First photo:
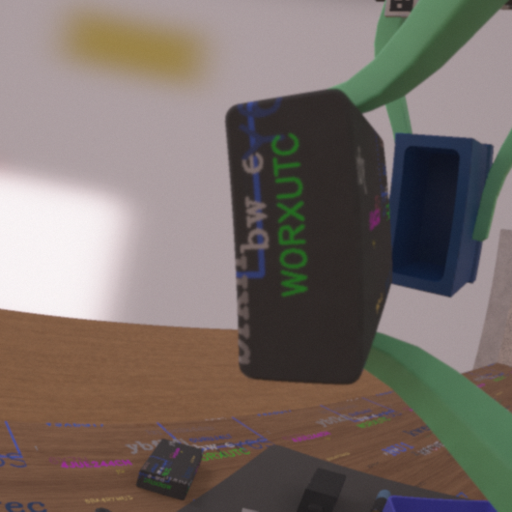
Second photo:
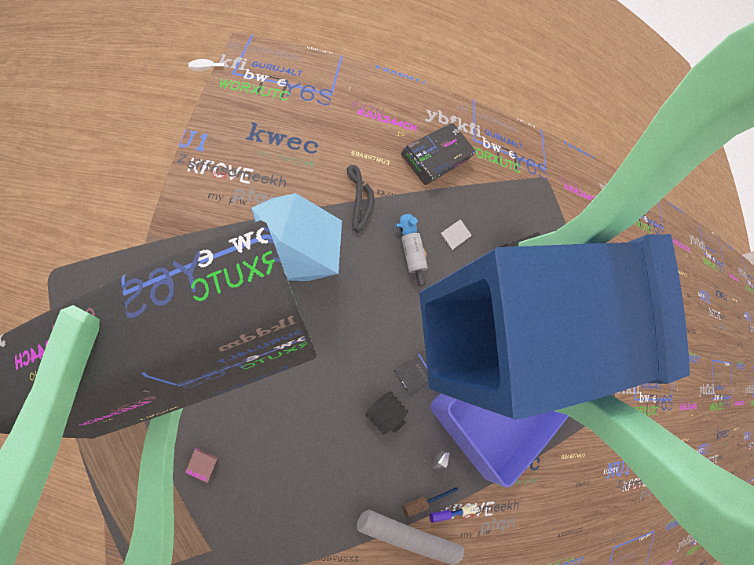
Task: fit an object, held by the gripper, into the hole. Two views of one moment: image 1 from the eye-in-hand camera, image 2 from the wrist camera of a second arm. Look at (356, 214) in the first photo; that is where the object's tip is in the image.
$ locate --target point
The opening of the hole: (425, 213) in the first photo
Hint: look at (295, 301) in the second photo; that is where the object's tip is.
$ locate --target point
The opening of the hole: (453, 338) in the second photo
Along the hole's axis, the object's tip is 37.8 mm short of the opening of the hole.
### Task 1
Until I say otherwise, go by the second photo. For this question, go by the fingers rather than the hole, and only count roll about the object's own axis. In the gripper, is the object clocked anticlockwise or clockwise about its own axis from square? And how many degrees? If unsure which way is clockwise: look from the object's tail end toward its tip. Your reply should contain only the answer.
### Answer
0°
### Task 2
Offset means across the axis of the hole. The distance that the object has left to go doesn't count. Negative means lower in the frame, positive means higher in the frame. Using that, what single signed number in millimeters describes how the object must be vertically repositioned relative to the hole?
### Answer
-12.5 mm
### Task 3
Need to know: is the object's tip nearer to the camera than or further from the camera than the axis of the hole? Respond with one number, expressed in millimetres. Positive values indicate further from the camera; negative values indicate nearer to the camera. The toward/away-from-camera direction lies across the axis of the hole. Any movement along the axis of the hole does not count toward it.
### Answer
1.3
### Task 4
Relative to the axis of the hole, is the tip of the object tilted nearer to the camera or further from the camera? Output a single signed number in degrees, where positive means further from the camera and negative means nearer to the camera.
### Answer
2
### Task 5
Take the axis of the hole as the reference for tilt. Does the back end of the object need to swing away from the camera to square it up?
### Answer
Yes
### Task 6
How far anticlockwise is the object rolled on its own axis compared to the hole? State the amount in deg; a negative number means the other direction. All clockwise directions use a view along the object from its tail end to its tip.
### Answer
12
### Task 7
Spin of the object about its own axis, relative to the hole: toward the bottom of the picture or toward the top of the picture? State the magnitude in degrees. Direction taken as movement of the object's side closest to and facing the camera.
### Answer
up, 12°
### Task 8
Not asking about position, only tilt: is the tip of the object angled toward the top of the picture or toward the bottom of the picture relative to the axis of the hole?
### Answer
up
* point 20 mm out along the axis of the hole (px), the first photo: (410, 215)
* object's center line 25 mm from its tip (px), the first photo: (345, 219)
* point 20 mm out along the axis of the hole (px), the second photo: (374, 347)
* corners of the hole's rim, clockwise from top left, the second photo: (423, 304), (488, 276), (501, 393), (431, 376)
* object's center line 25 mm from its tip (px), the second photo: (200, 337)
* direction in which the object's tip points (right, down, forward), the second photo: [0.91, -0.35, 0.21]
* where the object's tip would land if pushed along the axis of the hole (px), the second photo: (447, 289)
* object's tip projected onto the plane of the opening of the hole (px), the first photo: (395, 210)
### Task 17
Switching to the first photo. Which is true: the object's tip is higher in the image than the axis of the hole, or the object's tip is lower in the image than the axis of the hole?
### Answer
higher
